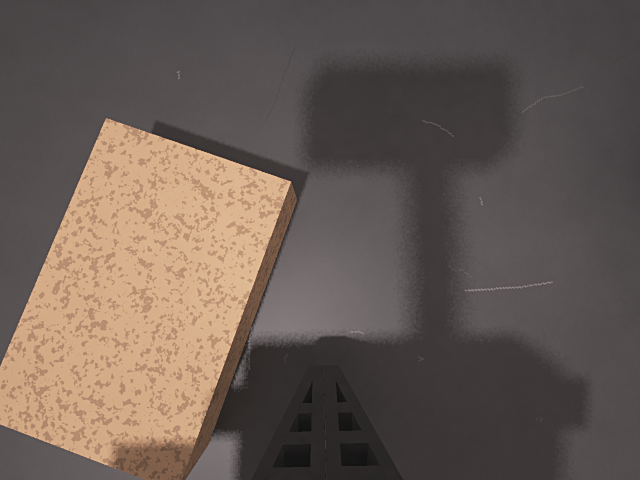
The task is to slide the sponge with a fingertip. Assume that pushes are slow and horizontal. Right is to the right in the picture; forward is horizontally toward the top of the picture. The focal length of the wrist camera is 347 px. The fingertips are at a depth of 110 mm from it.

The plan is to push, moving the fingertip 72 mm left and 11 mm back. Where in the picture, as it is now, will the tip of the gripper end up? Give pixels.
(96, 418)

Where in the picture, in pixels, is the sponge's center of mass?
(160, 292)

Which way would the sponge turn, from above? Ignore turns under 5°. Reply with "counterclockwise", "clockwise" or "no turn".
clockwise
